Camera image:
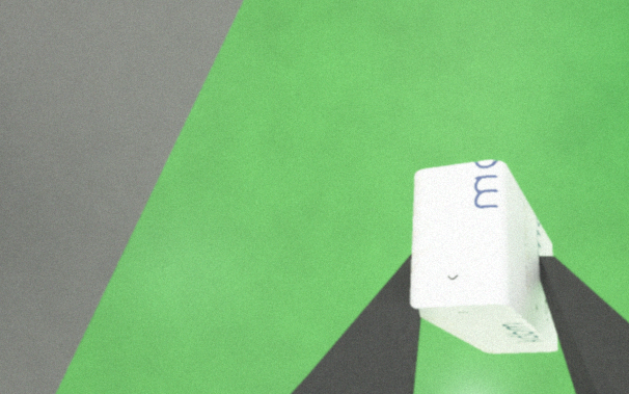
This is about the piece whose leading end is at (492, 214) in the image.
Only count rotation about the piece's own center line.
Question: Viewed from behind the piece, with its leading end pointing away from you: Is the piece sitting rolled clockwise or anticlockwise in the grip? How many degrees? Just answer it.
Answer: 19° anticlockwise
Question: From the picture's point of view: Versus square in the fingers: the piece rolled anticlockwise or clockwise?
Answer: anticlockwise
